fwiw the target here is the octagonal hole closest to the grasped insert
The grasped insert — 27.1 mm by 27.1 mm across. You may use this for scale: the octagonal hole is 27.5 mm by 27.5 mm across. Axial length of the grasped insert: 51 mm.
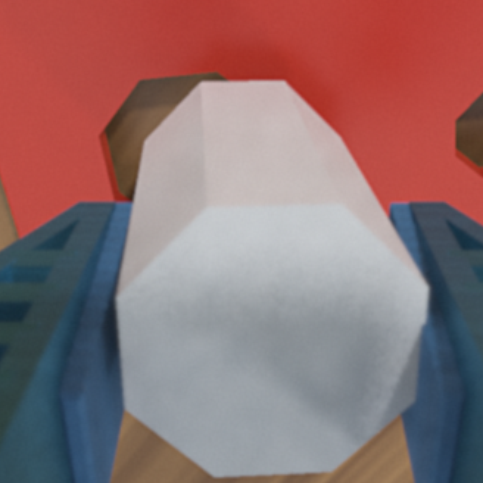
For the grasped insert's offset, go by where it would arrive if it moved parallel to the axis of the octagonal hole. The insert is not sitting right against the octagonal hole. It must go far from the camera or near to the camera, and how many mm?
Far from the camera, by 4.5 mm.

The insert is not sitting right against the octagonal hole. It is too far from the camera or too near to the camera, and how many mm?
Too near to the camera, by 4.5 mm.

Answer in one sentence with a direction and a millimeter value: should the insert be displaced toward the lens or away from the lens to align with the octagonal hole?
It should be displaced 4.5 mm away from the lens.

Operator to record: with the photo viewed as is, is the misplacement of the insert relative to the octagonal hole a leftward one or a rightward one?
Rightward

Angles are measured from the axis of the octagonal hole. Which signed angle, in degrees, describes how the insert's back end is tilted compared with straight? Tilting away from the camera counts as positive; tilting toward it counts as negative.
-10°

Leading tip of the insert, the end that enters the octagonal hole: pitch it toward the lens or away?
Toward the lens

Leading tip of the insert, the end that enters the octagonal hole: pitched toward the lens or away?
Away

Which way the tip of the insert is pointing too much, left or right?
It points too much to the left.

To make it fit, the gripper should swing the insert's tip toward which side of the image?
Right
